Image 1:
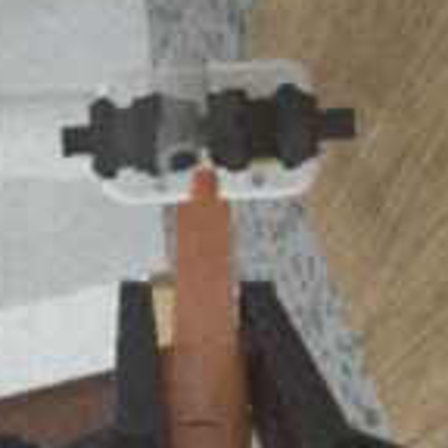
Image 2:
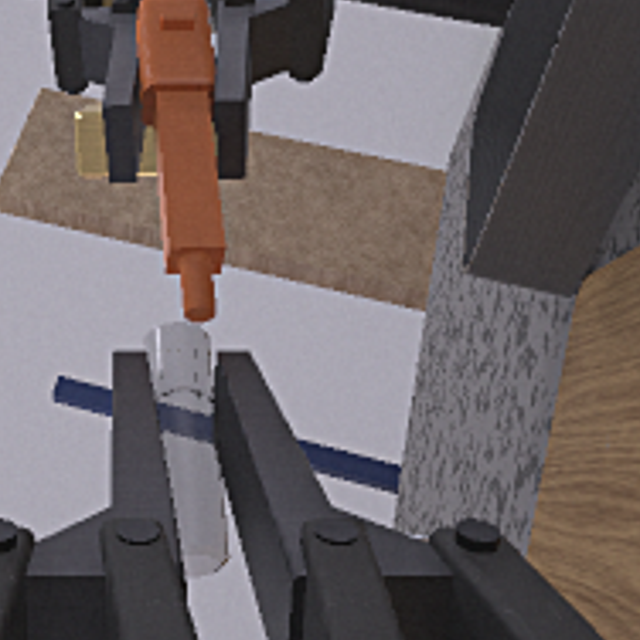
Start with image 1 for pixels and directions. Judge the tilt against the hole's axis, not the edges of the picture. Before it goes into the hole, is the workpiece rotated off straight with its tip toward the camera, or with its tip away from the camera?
It's rotated with its tip toward the camera.
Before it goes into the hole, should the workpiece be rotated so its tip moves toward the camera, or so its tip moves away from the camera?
It should be rotated so its tip moves away from the camera.
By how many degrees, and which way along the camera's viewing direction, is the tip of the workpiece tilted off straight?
3° toward the camera
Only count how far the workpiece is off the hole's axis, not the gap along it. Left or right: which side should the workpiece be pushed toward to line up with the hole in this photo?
left
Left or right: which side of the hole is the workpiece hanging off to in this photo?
right
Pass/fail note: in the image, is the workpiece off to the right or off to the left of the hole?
Off to the right
